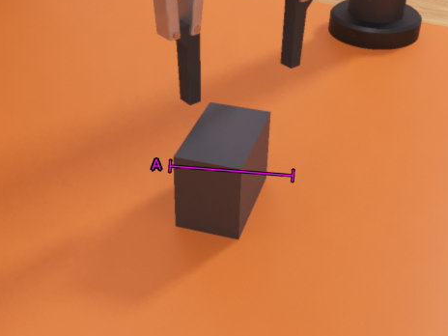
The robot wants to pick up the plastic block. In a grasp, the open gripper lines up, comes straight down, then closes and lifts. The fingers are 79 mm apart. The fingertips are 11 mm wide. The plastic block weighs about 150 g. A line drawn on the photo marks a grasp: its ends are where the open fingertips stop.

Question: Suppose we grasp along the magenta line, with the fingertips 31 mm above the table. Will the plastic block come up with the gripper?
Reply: Yes.
